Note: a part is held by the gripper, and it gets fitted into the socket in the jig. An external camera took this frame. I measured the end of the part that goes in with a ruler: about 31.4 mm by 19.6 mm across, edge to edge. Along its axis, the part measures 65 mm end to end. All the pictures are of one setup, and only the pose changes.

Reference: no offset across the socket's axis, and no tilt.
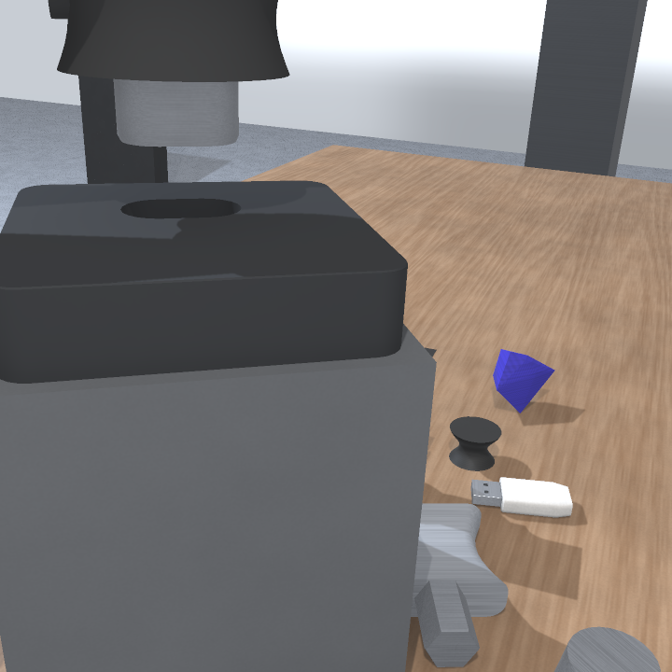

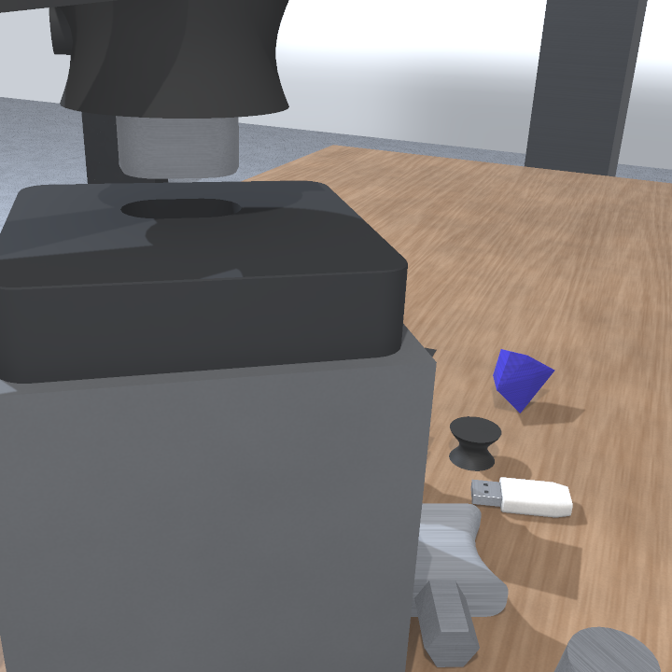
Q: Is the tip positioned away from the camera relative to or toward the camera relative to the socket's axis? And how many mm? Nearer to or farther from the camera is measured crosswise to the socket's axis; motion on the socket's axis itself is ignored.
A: 0 mm
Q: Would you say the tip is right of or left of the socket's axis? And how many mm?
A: 0 mm
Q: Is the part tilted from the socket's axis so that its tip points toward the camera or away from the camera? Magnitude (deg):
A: 0°
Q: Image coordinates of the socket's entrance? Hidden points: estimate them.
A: [181, 208]
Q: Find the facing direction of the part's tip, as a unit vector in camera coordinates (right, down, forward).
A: [-0.04, 0.91, 0.40]

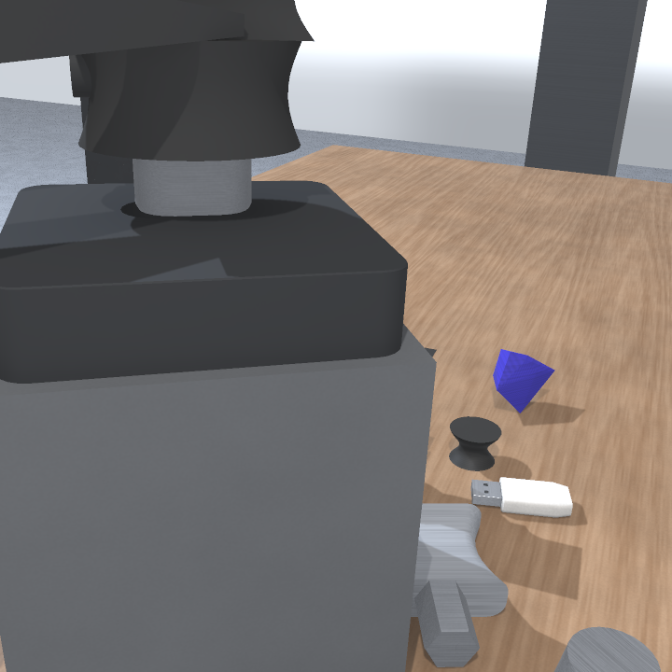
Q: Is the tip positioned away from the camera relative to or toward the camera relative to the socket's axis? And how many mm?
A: away, 1 mm
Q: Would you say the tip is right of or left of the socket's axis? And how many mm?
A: right, 3 mm
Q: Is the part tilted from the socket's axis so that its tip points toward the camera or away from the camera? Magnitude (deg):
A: 0°
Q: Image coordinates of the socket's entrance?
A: [181, 208]
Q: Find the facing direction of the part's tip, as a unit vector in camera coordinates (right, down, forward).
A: [-0.04, 0.92, 0.40]

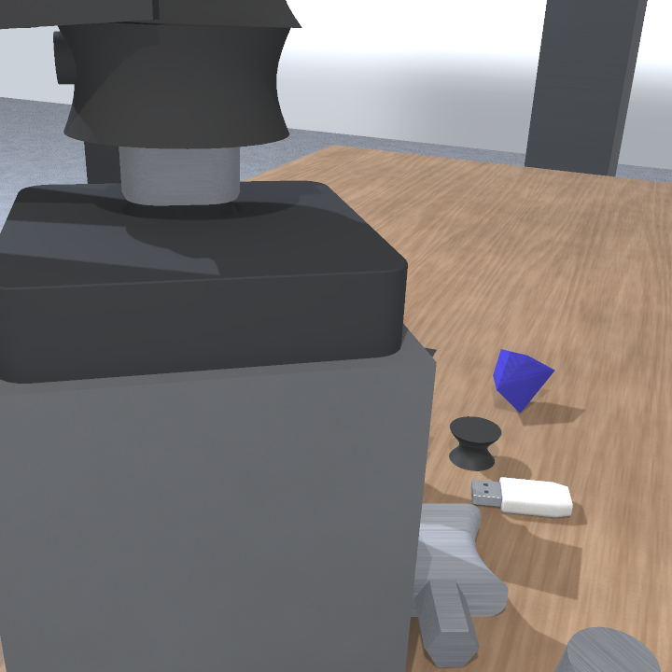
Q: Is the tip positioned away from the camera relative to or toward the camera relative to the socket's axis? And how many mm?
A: 0 mm
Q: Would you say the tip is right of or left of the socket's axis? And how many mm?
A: 0 mm
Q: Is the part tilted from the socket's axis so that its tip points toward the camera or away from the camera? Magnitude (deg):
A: 0°
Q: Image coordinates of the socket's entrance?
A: [181, 208]
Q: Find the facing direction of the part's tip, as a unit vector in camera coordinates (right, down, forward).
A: [-0.04, 0.92, 0.40]

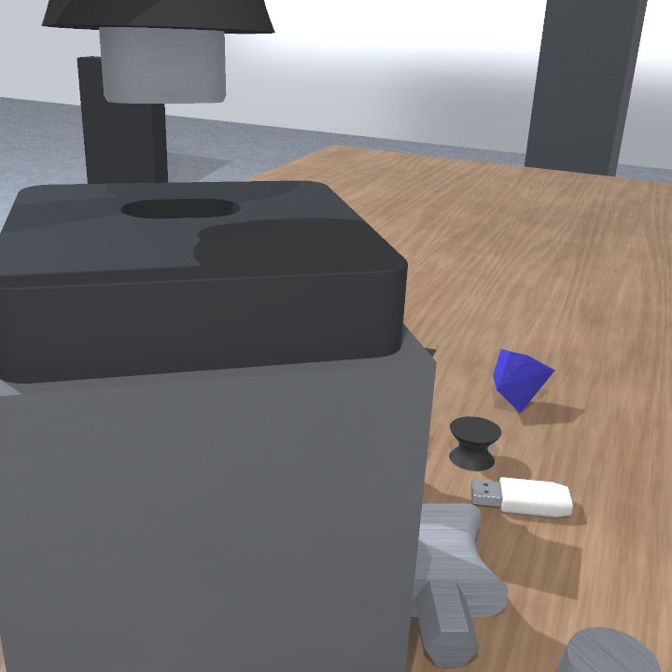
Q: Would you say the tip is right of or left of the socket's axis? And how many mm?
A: left, 3 mm
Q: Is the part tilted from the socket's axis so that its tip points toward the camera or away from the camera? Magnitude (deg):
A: toward, 4°
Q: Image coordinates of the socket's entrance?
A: [181, 208]
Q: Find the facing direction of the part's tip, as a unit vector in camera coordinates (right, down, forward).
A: [-0.02, 0.94, 0.33]

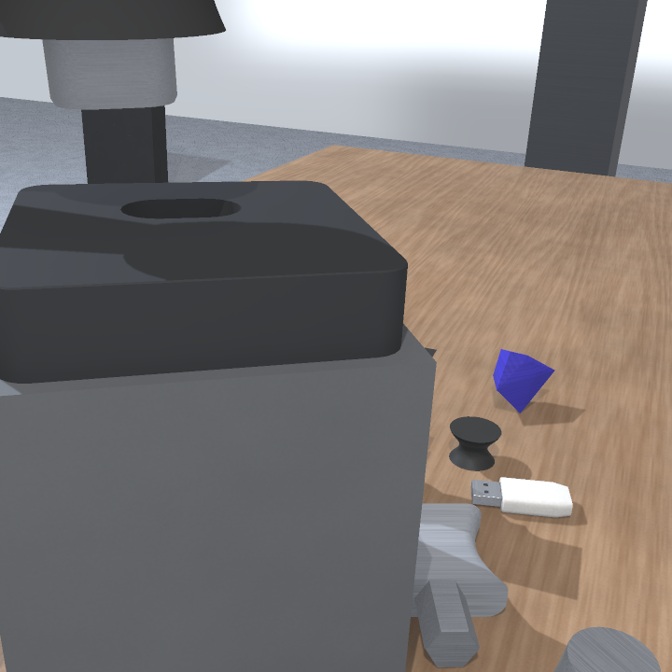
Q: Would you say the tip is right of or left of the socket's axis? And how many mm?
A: left, 16 mm
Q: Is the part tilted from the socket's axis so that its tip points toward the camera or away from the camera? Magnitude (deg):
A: away, 2°
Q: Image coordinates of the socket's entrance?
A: [181, 208]
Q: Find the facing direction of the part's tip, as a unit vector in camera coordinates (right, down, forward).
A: [-0.02, 0.90, 0.44]
